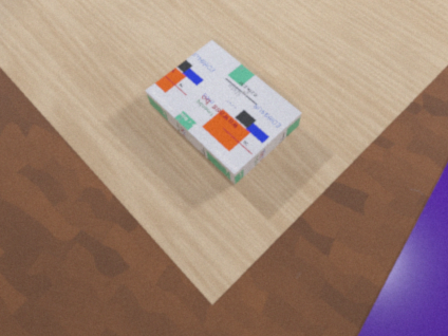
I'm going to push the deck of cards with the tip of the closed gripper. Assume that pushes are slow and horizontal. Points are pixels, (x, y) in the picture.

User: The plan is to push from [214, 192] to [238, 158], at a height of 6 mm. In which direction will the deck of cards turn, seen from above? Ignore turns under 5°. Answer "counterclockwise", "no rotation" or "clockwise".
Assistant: counterclockwise
